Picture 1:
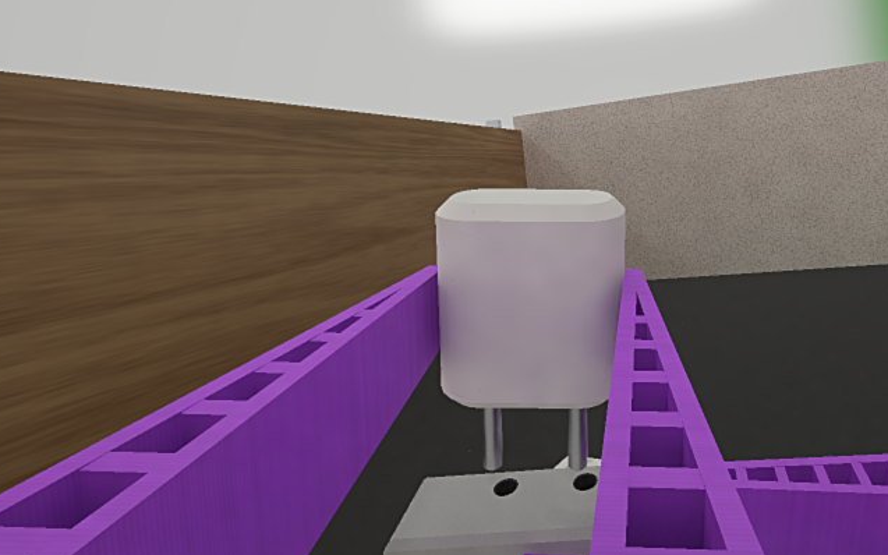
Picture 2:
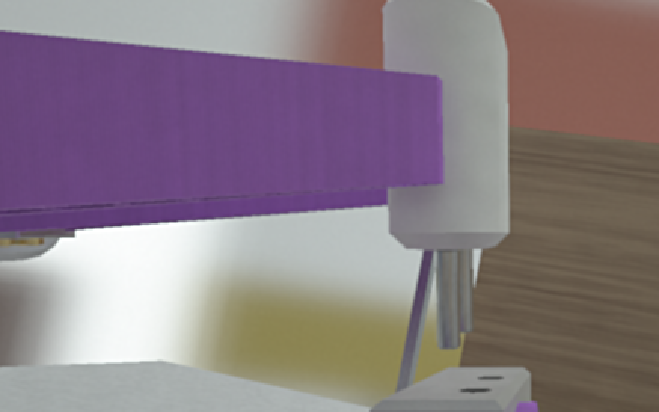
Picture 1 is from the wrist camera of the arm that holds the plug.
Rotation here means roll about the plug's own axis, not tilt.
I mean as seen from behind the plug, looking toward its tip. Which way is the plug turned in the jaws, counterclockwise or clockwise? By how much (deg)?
Counterclockwise, 1.9 deg
